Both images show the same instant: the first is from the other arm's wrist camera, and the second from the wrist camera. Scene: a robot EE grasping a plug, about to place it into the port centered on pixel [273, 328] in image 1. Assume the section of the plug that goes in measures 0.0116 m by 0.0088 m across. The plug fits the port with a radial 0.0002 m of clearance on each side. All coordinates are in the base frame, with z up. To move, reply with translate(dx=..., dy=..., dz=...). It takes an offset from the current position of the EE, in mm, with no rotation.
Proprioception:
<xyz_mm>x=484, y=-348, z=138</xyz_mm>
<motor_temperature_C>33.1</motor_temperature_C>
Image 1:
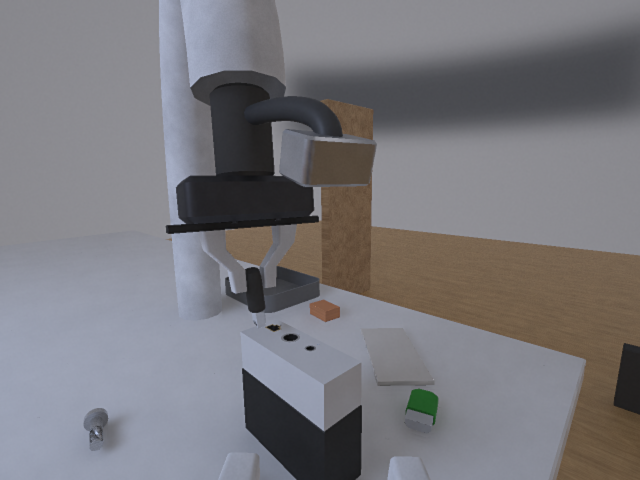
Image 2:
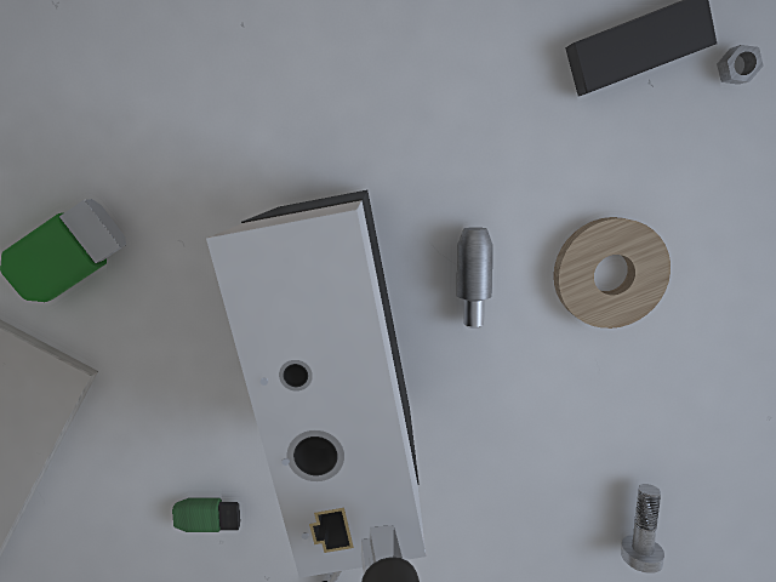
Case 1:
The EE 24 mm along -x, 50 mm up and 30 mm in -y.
translate(dx=-24, dy=-30, dz=50)
